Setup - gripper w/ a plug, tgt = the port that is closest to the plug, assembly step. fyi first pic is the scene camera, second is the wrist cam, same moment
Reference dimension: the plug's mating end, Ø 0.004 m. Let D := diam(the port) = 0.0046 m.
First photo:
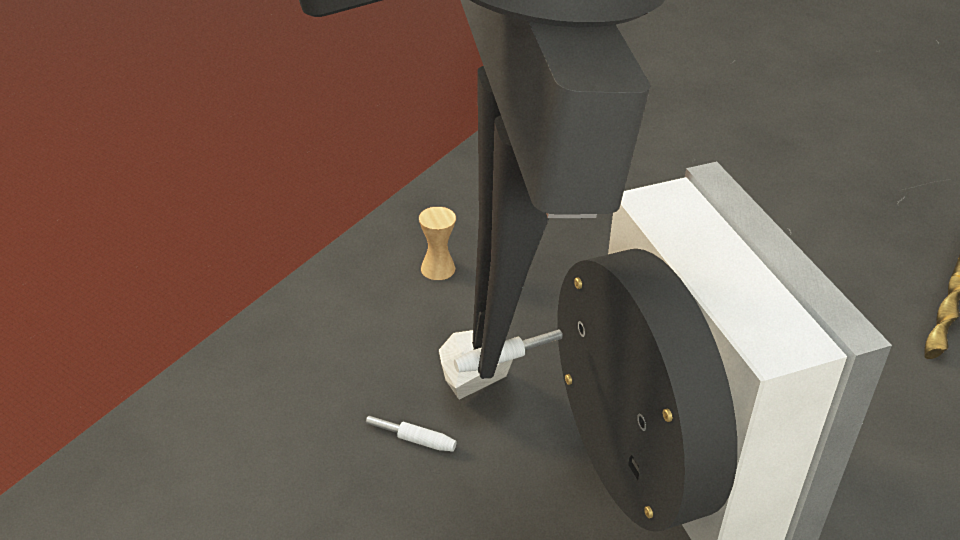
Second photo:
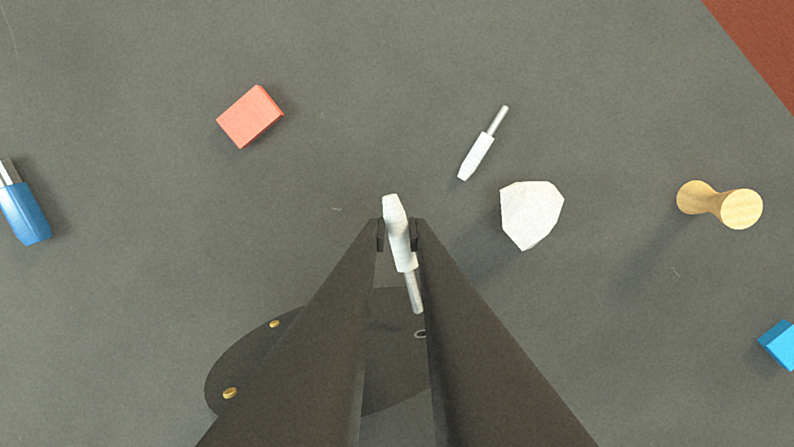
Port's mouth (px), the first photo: [581, 329]
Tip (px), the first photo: [561, 333]
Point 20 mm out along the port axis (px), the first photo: [535, 340]
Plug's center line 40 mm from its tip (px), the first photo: [469, 361]
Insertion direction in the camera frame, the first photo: [0.94, -0.22, 0.28]
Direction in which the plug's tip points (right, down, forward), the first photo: [0.92, -0.25, 0.31]
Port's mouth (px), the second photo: [422, 333]
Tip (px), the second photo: [418, 312]
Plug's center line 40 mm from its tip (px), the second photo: [393, 210]
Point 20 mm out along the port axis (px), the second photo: [412, 284]
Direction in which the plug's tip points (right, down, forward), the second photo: [0.24, 0.95, 0.20]
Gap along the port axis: 8.8 mm
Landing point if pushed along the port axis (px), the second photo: [423, 333]
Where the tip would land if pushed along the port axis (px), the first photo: [581, 328]
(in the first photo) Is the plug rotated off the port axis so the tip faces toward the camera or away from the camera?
Away
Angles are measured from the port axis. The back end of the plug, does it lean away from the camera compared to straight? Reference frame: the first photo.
No
